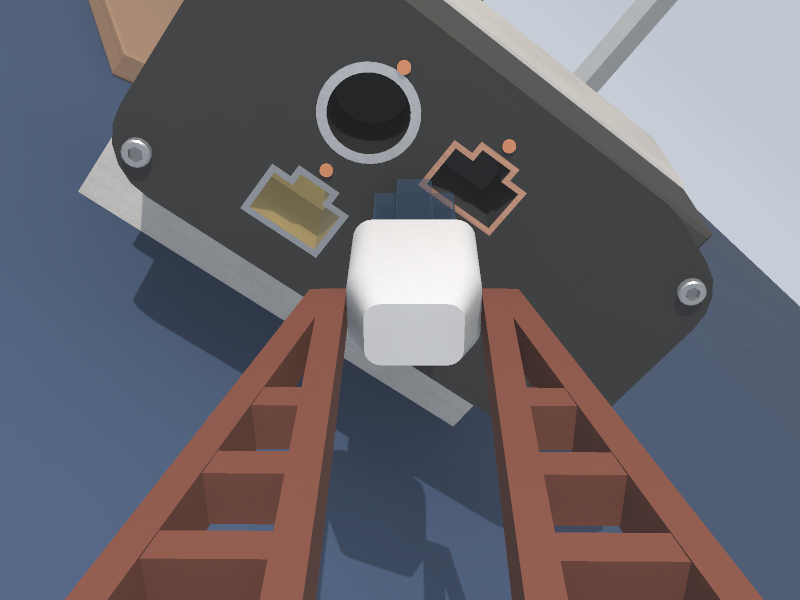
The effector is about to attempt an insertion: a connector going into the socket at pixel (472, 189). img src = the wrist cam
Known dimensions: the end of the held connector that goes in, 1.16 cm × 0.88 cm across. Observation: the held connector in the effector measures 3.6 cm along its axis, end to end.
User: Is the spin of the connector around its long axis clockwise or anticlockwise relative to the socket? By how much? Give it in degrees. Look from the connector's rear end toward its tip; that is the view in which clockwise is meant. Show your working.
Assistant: Across its tip, its midline runs from (375, 212) to (452, 212)
Matched to the socket, that would run from (383, 190) to (444, 233)
So it's rolled about 37° anticlockwise
So: anticlockwise, 37°
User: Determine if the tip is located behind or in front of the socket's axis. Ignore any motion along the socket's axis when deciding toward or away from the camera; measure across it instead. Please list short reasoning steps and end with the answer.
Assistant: Tip at (414, 212), socket at (472, 189)
Gap along the axis ≈ 1.2 mm
Pushed straight in, it lands at (414, 209)
Its miss has a component of 15.8 px away from the viewer
Scale that way ≈ 6.14 px/mm
Offset = 15.8 / 6.14 = 2.6 mm
So: behind
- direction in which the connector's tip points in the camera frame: [0.02, -0.49, 0.87]
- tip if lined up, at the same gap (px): (472, 192)
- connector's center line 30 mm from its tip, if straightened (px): (414, 311)
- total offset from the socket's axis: 9.3 mm
